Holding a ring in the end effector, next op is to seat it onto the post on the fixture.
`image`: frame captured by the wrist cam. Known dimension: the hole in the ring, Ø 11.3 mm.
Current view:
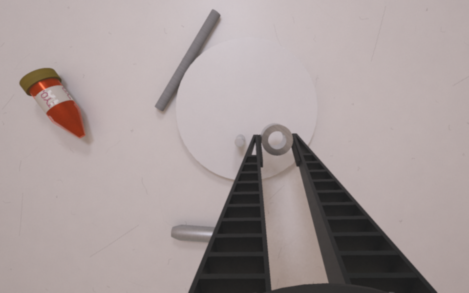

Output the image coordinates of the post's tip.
[239, 142]
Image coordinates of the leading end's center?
[274, 137]
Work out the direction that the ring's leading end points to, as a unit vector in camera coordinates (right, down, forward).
[0.04, -0.14, 0.99]
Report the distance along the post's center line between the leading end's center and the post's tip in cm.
Can't tell exactly when looking along the axis: roughly 0.00 to 1.30 cm. A look from the side would help.
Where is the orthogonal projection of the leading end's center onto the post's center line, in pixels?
[239, 143]
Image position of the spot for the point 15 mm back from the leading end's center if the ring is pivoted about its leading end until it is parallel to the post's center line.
[276, 139]
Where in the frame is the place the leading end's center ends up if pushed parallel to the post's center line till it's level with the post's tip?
[273, 136]
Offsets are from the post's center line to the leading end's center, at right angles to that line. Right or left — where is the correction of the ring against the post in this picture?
Left
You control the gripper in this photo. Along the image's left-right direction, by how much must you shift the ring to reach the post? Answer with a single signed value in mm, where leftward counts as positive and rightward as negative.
+24.5 mm
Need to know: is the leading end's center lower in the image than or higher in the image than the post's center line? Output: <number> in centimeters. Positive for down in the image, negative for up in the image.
-0.46
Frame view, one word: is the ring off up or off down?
up
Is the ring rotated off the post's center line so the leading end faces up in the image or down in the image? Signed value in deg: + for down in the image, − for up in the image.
0
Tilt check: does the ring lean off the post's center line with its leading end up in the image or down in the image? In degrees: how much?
0°
